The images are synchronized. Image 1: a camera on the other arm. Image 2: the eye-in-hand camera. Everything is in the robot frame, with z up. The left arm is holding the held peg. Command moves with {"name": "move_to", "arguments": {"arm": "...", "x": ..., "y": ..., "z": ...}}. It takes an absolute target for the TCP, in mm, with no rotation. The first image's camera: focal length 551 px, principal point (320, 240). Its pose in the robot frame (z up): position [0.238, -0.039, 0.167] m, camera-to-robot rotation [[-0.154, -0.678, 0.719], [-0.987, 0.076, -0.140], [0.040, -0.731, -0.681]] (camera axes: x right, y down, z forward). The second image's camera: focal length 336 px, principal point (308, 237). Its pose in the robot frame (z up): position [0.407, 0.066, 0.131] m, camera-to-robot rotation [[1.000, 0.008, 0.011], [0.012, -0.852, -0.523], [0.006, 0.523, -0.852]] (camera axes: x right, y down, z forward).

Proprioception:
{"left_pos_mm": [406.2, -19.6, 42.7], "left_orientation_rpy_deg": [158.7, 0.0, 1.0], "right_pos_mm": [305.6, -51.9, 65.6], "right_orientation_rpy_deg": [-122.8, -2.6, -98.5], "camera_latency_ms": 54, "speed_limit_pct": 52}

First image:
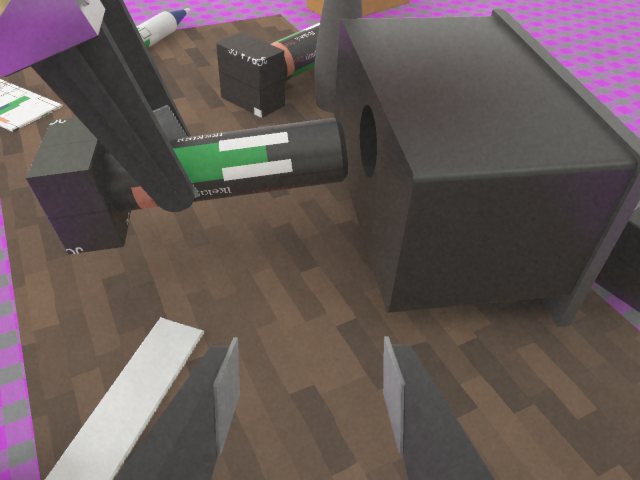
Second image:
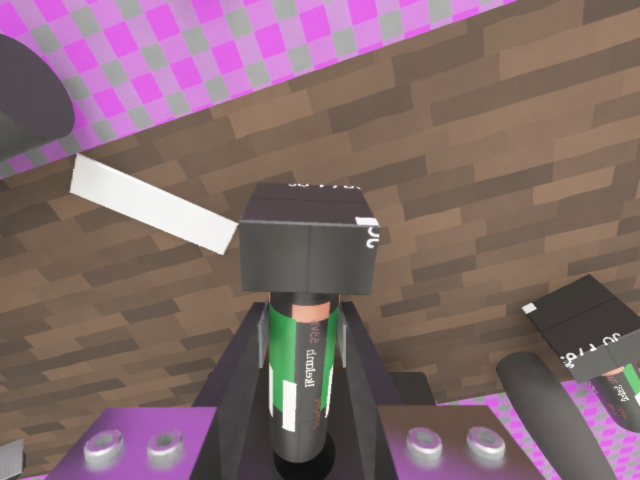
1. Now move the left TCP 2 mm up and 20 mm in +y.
{"name": "move_to", "arguments": {"arm": "left", "x": 406.2, "y": 0.4, "z": 44.7}}
